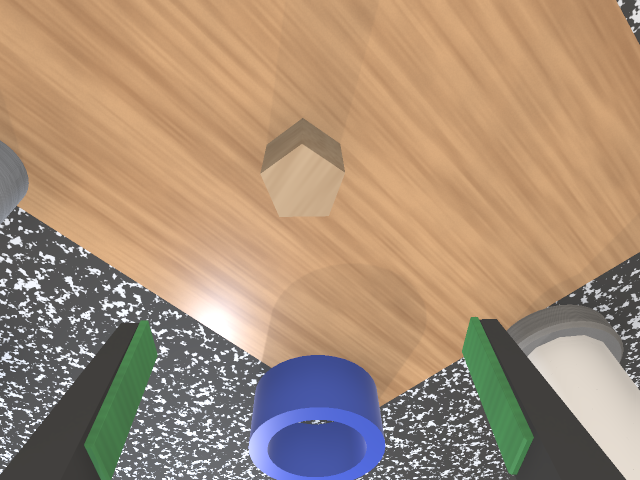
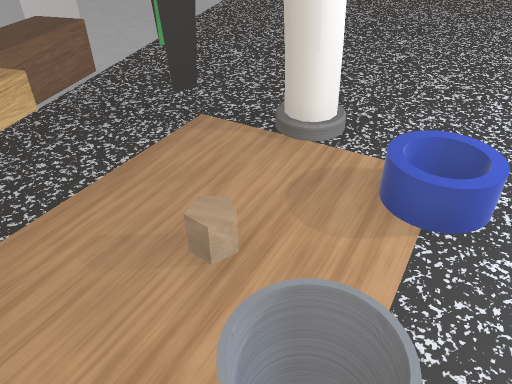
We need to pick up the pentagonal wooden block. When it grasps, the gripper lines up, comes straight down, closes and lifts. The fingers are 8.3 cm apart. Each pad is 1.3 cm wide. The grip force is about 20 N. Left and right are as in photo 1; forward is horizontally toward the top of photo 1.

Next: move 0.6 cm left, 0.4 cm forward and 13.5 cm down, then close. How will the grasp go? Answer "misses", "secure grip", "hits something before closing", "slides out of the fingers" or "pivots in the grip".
slides out of the fingers
